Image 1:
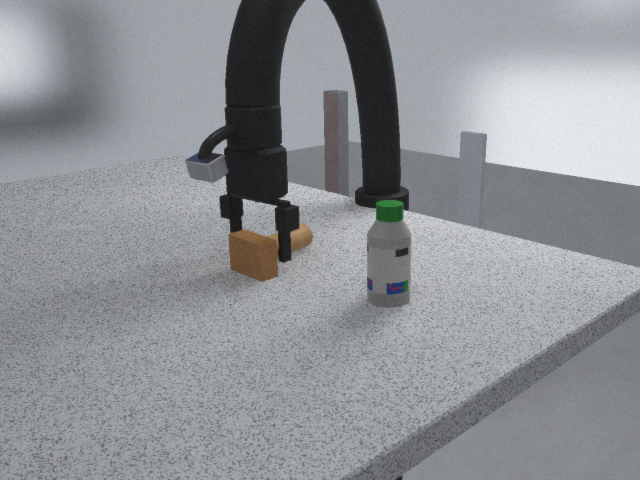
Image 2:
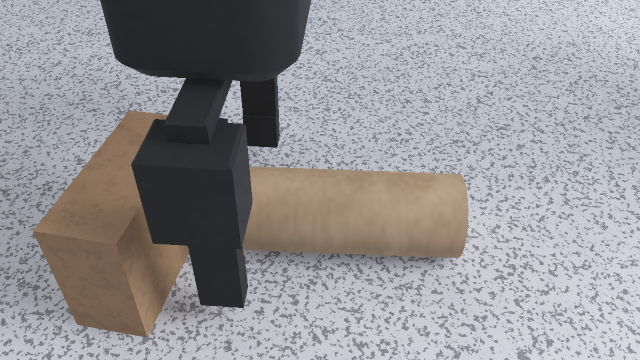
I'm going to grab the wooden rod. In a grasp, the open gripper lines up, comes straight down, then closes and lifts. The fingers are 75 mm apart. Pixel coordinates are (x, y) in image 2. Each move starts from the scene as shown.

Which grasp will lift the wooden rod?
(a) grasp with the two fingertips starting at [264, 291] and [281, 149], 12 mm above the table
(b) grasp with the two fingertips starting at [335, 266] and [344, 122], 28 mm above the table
(a)

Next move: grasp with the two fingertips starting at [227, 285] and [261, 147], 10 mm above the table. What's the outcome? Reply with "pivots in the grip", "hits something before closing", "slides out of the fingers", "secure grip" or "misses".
secure grip

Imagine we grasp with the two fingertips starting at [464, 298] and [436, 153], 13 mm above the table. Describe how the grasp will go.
It's held firmly, and lifts cleanly.
